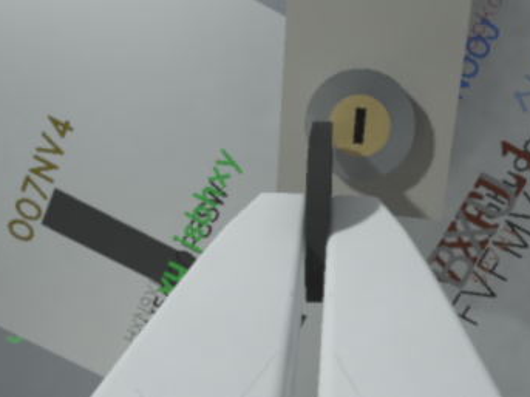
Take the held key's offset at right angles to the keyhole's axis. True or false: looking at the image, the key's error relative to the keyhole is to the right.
False
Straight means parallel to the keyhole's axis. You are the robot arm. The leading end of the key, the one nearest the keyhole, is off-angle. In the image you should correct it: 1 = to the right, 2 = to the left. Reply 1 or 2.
1
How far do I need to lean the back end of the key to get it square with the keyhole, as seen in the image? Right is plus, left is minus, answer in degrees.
-4°
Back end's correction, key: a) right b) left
b
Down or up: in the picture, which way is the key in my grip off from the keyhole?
down
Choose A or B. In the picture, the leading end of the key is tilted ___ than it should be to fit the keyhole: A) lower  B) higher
B
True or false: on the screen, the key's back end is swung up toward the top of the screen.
False
